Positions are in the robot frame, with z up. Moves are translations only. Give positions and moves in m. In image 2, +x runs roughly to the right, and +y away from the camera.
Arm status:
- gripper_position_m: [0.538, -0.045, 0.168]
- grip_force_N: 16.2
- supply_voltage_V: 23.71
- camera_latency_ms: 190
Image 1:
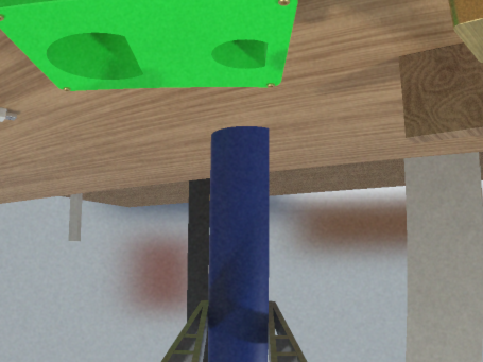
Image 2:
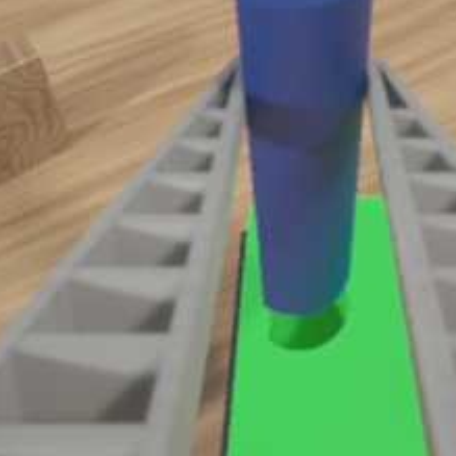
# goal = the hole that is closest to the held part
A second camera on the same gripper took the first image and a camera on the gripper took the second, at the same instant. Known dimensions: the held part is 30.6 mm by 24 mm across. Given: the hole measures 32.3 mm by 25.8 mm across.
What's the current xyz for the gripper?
[0.538, -0.045, 0.168]

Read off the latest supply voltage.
23.71 V

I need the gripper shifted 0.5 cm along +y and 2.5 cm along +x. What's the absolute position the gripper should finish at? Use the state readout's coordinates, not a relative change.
[0.563, -0.040, 0.168]
